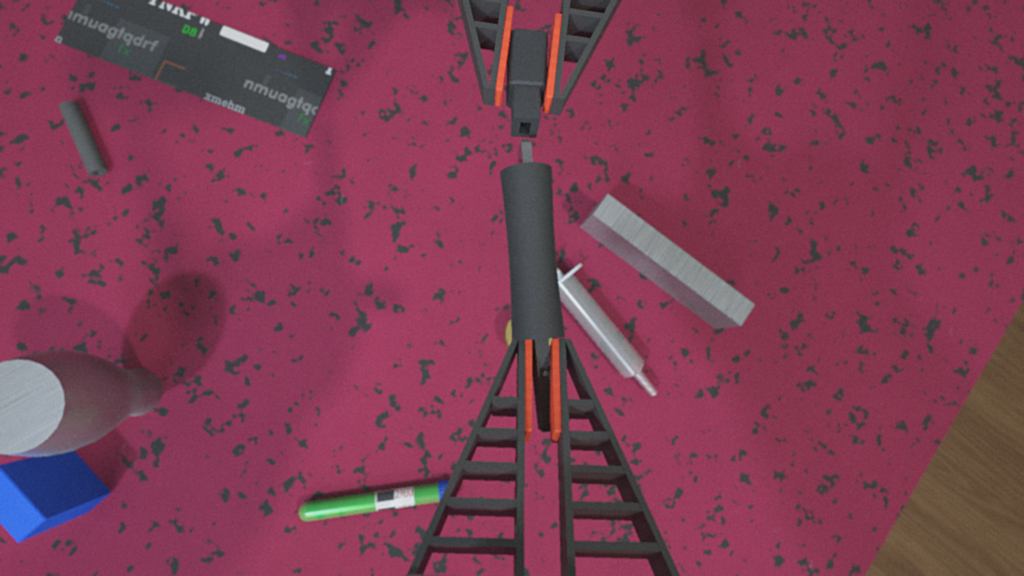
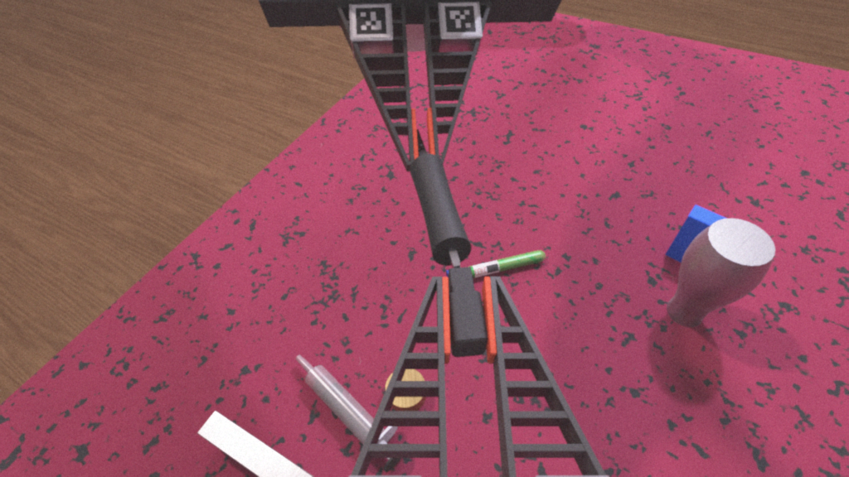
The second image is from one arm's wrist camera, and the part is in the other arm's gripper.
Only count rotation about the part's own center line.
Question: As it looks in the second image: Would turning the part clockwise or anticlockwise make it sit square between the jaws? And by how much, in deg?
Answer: 8° clockwise

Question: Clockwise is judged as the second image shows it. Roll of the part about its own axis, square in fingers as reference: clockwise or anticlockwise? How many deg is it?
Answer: 8° anticlockwise

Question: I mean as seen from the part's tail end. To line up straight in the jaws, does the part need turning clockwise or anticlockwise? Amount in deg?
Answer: 8° anticlockwise
